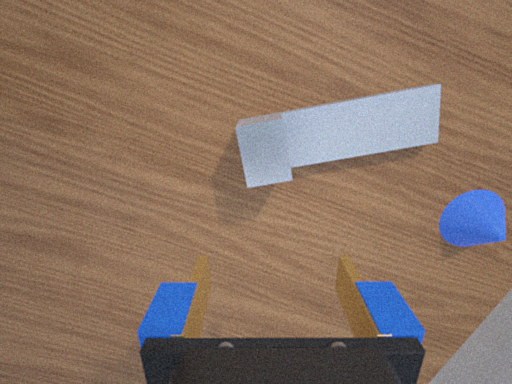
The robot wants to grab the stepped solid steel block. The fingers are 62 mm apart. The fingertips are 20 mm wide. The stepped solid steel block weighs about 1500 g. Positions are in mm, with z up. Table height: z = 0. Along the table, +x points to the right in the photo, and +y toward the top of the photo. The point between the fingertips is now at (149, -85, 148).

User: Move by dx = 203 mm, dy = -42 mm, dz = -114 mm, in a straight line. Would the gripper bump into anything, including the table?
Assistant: No

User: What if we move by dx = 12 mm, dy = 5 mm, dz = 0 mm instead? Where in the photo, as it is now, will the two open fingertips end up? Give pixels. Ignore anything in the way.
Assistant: (232, 264) and (362, 263)

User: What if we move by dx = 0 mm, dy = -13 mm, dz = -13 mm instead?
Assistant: (214, 277) and (327, 276)
